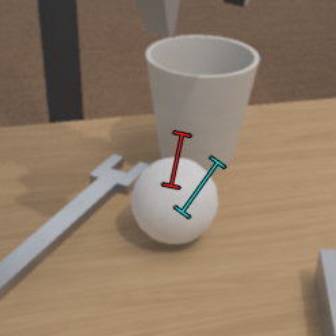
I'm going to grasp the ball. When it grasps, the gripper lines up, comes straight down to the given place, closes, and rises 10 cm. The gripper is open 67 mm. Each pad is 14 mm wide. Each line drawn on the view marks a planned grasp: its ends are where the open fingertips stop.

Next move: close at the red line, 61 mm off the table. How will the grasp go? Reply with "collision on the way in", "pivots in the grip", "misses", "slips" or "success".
misses
